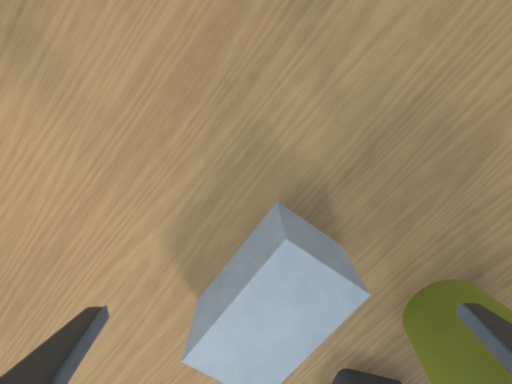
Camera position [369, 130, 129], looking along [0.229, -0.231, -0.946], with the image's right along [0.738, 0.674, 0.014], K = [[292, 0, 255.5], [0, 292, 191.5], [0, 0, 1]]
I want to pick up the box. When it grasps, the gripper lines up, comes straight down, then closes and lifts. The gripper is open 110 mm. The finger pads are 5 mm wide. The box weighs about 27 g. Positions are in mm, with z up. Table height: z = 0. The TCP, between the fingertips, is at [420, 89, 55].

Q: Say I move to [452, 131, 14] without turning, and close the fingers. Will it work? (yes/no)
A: no

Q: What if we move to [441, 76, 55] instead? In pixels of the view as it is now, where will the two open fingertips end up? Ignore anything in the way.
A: [140, 366] and [462, 362]

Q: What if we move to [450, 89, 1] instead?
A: [207, 267] and [421, 266]

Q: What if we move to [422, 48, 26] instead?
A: [90, 324] and [340, 321]

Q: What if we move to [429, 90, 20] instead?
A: [165, 264] and [418, 262]

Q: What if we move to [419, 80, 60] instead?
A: [83, 338] and [444, 334]

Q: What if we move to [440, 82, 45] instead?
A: [155, 333] and [455, 330]
